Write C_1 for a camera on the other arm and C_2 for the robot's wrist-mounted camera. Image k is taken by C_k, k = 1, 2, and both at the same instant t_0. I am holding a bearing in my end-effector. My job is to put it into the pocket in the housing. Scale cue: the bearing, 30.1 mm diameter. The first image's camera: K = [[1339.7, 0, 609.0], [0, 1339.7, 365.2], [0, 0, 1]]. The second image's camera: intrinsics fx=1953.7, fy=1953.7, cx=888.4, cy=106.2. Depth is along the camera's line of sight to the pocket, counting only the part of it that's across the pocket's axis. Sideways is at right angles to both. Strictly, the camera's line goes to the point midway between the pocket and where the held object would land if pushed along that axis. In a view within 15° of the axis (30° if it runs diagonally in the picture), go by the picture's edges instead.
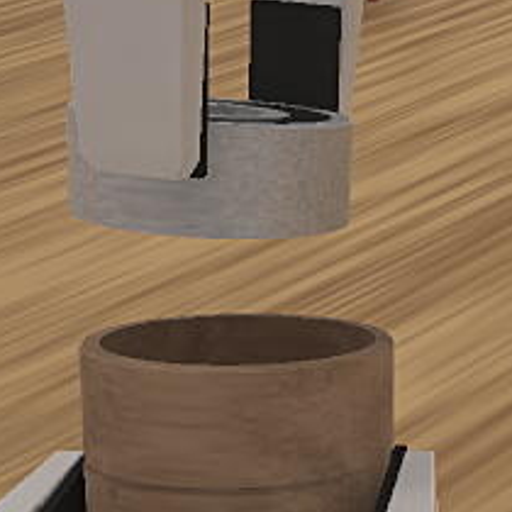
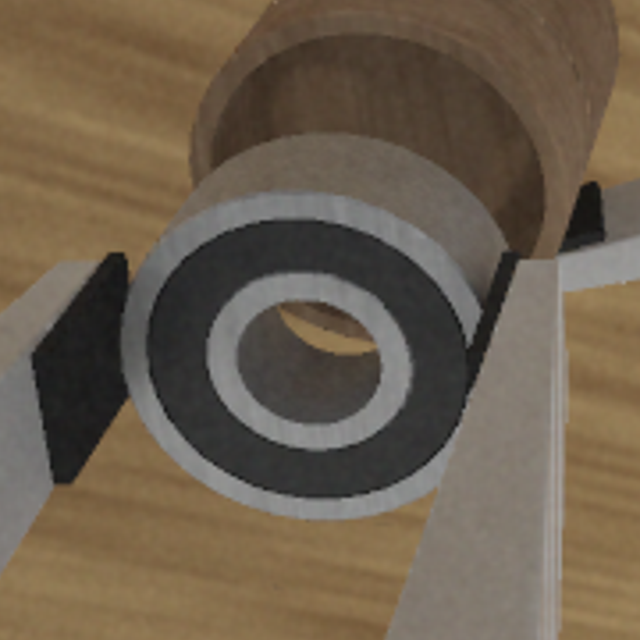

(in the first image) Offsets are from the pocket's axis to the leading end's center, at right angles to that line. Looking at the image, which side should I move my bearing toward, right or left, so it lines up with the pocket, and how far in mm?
Right, 3 mm

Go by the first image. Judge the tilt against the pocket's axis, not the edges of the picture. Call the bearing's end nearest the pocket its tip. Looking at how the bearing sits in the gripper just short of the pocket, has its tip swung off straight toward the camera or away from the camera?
Its tip has swung 4° away from the camera.

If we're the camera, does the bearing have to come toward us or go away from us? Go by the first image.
toward us

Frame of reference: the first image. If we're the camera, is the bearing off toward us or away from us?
away from us

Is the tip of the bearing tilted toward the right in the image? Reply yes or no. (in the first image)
no

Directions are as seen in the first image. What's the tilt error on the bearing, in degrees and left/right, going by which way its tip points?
2° left
